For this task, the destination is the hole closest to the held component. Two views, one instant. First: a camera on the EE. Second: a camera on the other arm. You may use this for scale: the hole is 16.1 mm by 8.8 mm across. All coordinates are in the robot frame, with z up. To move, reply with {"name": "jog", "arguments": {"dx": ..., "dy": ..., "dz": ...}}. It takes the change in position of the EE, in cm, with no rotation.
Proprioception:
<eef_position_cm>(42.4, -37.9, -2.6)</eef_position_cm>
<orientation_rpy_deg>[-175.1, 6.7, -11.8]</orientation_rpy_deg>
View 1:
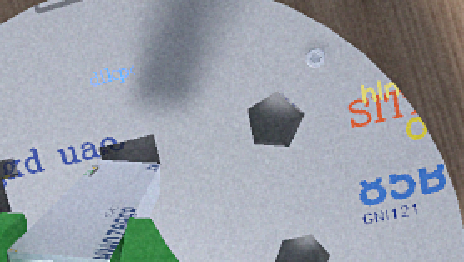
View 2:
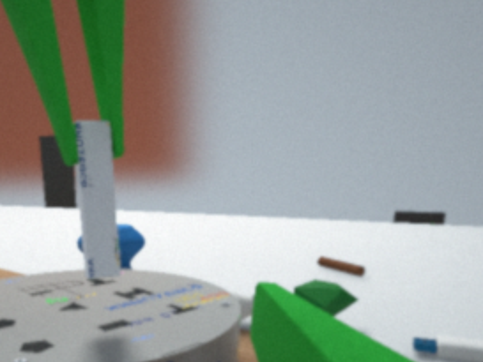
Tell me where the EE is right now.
(42.4, -37.9, -2.6)

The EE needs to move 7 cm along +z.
{"name": "jog", "arguments": {"dx": 0.0, "dy": 0.0, "dz": 7.0}}
